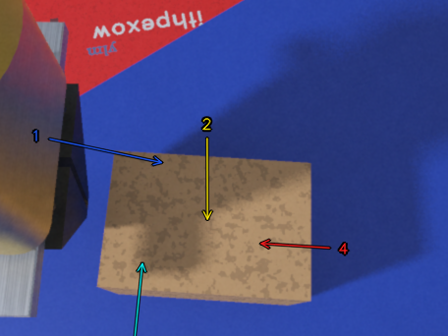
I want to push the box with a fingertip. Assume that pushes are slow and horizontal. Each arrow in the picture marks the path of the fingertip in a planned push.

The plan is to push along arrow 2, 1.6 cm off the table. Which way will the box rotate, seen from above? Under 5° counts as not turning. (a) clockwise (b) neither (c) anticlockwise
b
